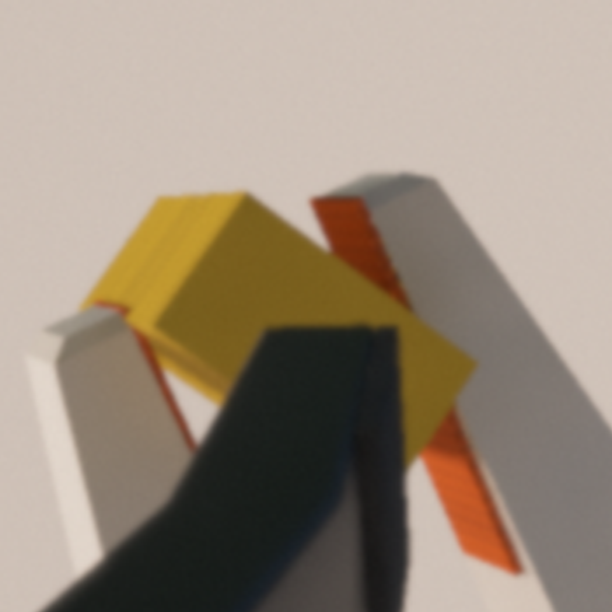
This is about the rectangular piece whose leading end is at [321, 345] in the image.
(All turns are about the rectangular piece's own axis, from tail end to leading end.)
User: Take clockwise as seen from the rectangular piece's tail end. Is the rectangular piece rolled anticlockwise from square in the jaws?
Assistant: no
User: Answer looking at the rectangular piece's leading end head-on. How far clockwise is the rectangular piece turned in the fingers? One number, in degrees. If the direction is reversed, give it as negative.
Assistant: -29.4
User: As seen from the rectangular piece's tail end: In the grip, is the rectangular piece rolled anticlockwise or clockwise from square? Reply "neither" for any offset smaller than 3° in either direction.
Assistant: clockwise
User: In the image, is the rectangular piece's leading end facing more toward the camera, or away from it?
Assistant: toward
